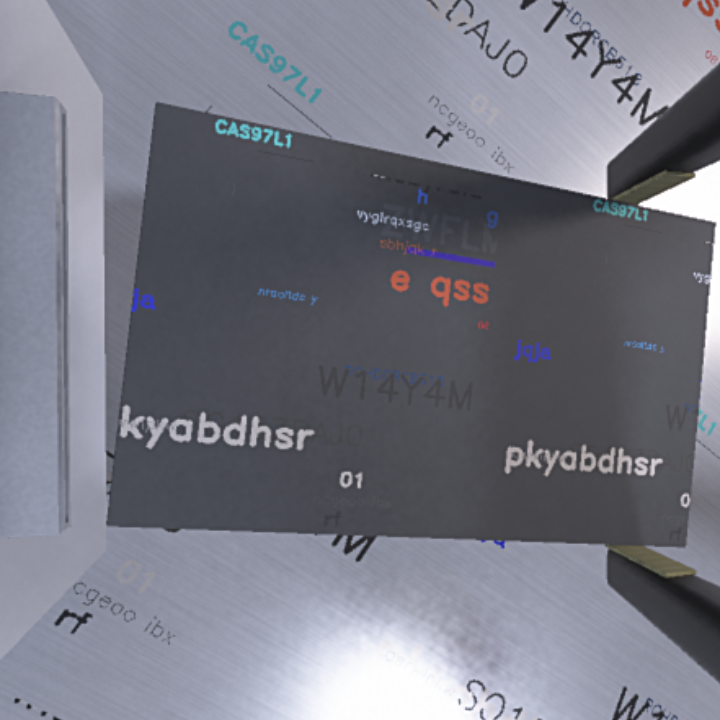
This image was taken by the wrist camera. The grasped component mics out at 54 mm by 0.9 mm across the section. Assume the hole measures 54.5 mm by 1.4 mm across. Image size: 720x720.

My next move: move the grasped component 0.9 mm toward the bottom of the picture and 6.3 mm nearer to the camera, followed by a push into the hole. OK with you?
No. That move goes the wrong way. Swing the grasped component's tail end 6° toward the top of the picture, pivoting on its leading end. Shift the grasped component 0.9 mm toward the bottom of the picture and 6.3 mm further from the camera. Then slide it straight in.
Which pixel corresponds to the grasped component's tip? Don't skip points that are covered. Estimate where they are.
[131, 312]
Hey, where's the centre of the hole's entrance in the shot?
[65, 317]
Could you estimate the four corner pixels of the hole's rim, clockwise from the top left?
[61, 117], [65, 121], [68, 513], [65, 516]
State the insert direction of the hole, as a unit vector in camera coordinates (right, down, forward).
[-0.96, 0.01, -0.27]
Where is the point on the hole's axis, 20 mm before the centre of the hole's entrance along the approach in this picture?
[224, 321]
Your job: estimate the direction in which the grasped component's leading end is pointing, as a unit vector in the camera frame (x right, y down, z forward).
[-0.96, -0.11, -0.26]
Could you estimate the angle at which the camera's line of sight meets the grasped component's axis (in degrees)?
77
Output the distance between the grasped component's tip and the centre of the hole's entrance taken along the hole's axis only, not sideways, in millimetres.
9.3
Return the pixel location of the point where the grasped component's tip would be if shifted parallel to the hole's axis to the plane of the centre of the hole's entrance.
[47, 310]
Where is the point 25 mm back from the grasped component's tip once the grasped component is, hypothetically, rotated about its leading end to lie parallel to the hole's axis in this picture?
[330, 317]
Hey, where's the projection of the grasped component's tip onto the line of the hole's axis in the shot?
[142, 319]
